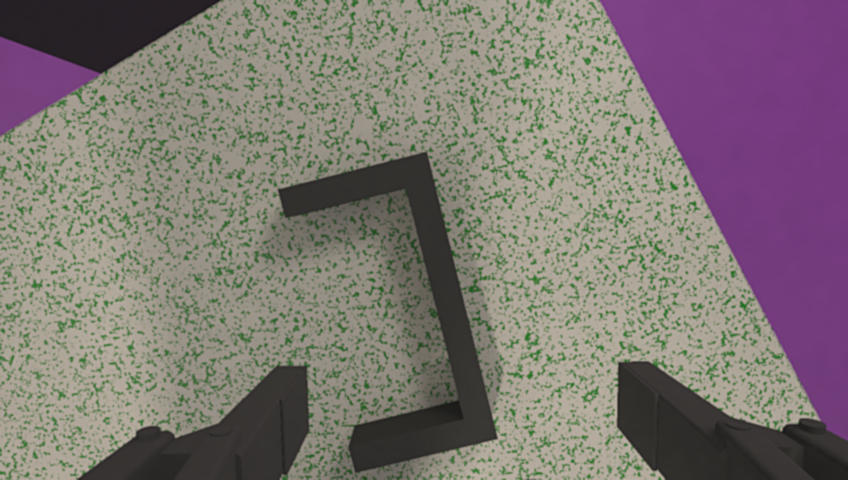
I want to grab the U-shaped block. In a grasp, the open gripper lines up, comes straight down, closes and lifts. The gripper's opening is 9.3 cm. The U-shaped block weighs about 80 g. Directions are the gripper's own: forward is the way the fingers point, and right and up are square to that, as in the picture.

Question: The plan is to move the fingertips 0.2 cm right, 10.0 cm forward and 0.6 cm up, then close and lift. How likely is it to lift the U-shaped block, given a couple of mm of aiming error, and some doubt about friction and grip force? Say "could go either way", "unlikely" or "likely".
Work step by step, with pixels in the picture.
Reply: Open fingertips: (358, 306) and (547, 303)
Their height above the table: 1.8 cm
Way in: clear.
The fingers overlap it by 0.6 cm from their tips.
Width at the pads: 1.8 cm
Once gripped, the pads press on it head-on.
Weight: about 80 g
Center of mass: (416, 305), 1.6 cm horizontally from the middle of where it's gripped
The pads can hold that.
Answer: likely
